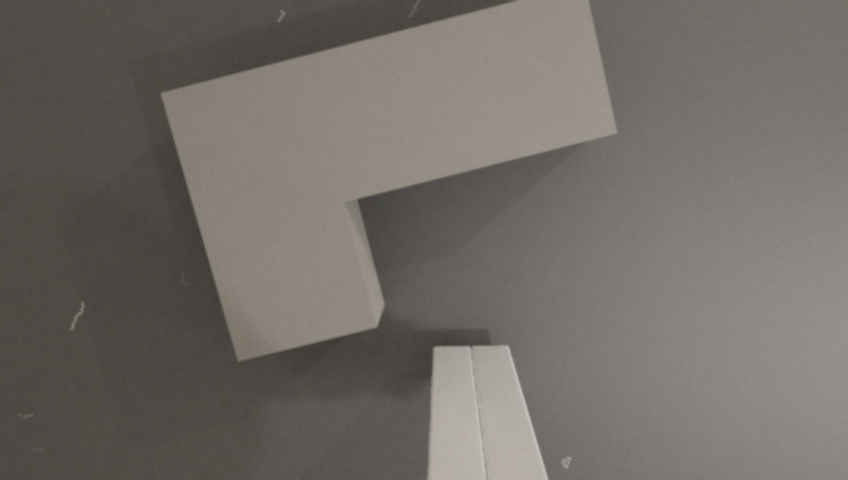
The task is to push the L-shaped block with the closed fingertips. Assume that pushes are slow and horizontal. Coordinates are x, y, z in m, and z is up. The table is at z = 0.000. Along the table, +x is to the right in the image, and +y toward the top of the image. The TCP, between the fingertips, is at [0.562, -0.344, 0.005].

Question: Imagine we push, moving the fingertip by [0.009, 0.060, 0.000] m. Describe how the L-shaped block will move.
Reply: It slides, and turns counterclockwise by about 20° (seen from above).

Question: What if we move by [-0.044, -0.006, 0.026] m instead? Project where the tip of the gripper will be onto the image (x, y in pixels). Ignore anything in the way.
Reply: [253, 436]

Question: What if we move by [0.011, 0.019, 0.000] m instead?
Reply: [516, 286]

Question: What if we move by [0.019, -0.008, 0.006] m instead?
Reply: [557, 407]

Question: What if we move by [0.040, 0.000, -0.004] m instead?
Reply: [634, 361]

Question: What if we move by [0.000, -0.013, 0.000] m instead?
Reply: [469, 421]
